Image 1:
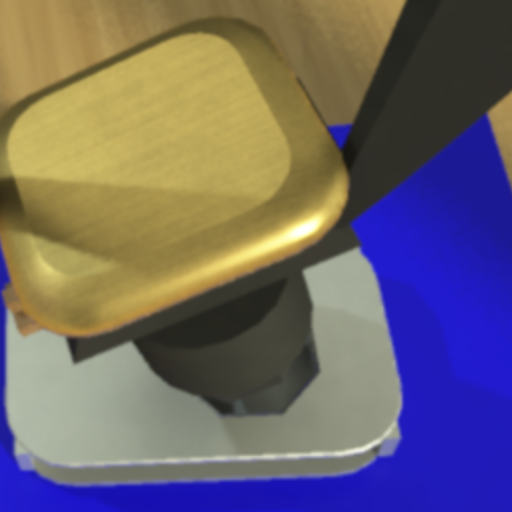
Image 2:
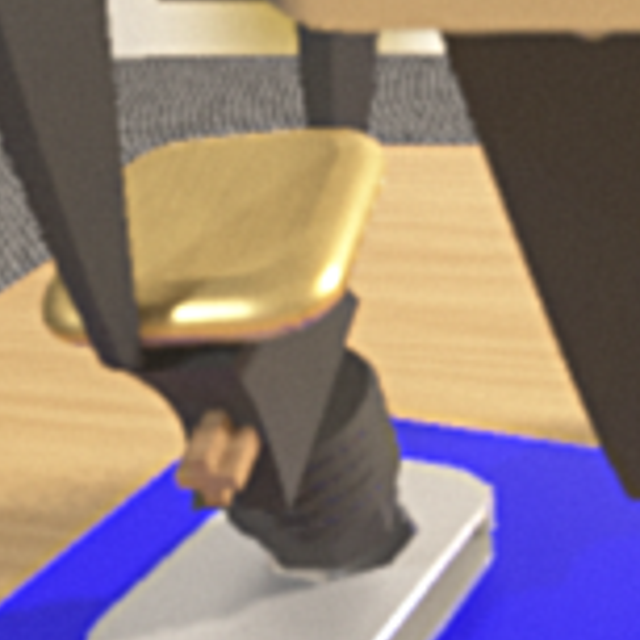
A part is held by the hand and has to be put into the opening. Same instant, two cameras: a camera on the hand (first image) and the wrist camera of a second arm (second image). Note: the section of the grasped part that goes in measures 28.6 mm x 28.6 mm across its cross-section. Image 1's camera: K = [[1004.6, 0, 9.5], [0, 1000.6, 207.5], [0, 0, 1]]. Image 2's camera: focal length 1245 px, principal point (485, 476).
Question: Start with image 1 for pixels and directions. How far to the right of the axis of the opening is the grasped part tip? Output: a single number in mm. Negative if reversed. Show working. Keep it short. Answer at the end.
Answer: Leading end at (232, 339), opening at (242, 348)
Gap along the axis ≈ 5.1 mm
Pushed straight in, it lands at (231, 348)
Its miss has a component of 10.7 px to the left
Scale that way ≈ 4.63 px/mm
Offset = 10.7 / 4.63 = 2.3 mm
=> -2.3

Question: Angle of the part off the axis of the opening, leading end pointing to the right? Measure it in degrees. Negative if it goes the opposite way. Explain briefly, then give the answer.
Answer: Leading end at (232, 339)
50 mm back along its center line: (176, 224)
If it were straight, that would be at (244, 217)
The difference has a component of 67.1 px to the left
At about 5.72 px/mm, that's 67.1 / 5.72 = 11.7 mm
Its rear end leans asin(11.7 / 50) = 14° that way, so its leading end points to the right
=> +14
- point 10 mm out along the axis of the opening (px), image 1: (245, 329)
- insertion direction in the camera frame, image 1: [0.14, 0.54, 0.83]
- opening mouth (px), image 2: (338, 534)
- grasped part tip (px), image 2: (328, 519)
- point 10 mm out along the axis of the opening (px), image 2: (331, 493)
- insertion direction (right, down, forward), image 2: [0.07, 0.85, 0.52]
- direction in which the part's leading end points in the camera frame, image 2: [0.17, 0.71, 0.68]
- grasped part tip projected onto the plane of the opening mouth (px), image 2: (332, 540)

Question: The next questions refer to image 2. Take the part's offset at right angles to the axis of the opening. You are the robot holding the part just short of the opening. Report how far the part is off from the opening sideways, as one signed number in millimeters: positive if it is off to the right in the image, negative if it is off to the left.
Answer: -1.4 mm

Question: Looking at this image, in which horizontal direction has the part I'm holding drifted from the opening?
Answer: To the left.
